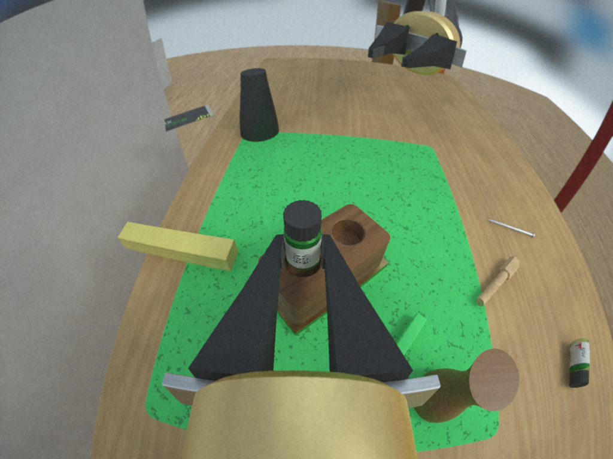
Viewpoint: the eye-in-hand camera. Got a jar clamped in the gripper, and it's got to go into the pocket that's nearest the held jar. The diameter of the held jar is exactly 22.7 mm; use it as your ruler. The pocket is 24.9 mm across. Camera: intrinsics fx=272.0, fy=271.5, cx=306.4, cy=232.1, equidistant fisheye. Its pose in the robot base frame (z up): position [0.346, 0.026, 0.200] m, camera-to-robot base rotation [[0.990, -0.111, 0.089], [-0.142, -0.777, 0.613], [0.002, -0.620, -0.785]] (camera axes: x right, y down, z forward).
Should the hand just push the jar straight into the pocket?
Yes. It's lined up and straight, so slide it straight in.
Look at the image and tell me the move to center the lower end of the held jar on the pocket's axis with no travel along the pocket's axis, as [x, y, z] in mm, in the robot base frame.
[-0.2, -0.7, 0.0]
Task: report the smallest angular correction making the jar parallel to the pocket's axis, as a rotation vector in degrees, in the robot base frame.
[0, 0, 0]
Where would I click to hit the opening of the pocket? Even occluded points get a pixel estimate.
(303, 260)
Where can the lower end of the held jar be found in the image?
(303, 258)
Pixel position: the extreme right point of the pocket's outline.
(321, 260)
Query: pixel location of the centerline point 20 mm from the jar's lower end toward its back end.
(302, 240)
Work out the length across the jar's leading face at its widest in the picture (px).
27
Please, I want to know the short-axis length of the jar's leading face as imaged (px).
23
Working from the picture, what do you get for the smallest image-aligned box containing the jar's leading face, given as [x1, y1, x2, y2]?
[289, 246, 316, 269]
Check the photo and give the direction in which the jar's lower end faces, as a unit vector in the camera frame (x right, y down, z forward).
[0.00, 0.62, 0.79]
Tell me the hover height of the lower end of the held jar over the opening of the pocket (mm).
2
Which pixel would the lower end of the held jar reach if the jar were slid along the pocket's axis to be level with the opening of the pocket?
(303, 259)
